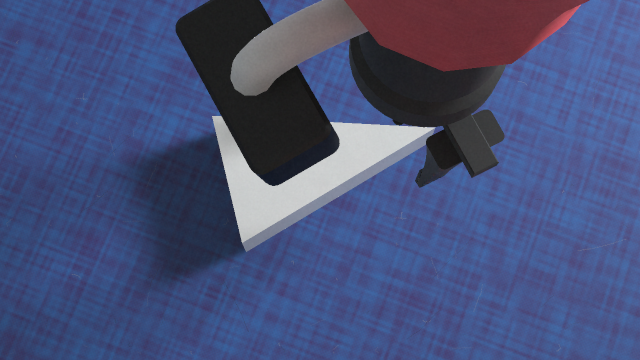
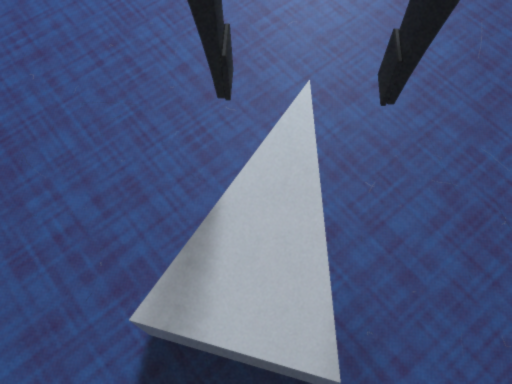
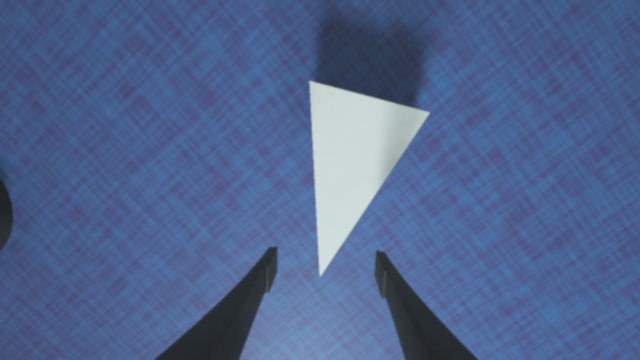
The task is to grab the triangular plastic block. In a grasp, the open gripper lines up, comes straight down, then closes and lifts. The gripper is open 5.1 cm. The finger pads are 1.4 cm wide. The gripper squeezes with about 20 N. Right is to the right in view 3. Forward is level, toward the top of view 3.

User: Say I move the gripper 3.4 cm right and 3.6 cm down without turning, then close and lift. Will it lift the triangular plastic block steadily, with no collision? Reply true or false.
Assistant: false
